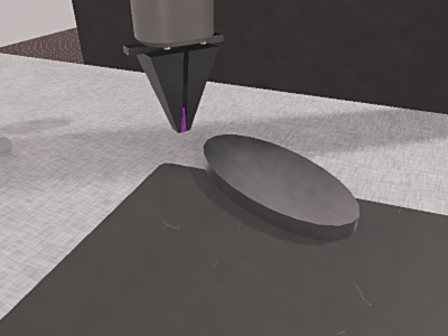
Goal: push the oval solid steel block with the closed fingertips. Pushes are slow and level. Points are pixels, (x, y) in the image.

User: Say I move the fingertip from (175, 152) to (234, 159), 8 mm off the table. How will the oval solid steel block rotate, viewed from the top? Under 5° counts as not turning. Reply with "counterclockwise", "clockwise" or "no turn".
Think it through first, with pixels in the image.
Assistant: In the image, it goes mostly right.
The center of mass is at (270, 178).
The push's line passes above the center of mass.
Pushing right, above the center of mass, turns it clockwise.
Answer: clockwise
